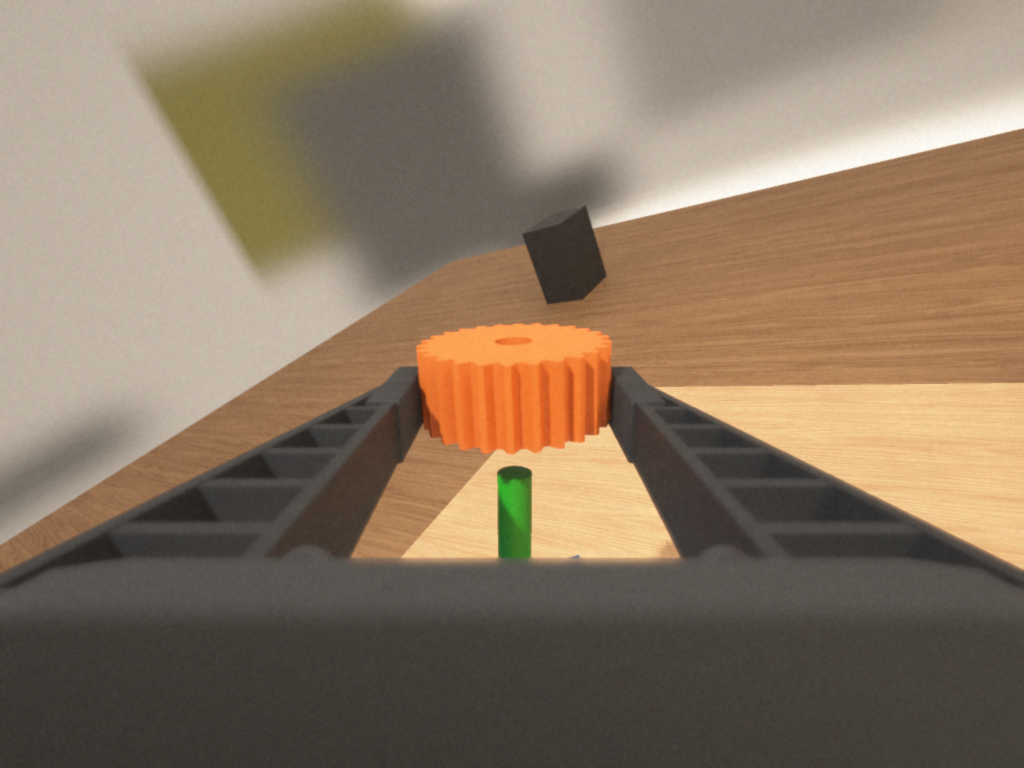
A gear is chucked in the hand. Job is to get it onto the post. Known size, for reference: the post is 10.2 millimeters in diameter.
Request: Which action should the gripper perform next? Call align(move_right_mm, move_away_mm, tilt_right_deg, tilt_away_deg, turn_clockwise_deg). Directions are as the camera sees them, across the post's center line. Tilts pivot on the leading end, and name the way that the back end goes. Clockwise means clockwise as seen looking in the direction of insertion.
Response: align(-0.5, -4.7, 2, 2, 0)
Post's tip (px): [514, 472]
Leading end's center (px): [516, 415]
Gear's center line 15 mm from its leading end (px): [514, 365]
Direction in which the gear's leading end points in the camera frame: [0.04, 0.96, 0.28]
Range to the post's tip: 15.3 cm
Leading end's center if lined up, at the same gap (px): [514, 420]
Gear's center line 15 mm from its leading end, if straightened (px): [516, 365]
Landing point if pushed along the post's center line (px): [516, 466]
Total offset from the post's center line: 4.8 mm
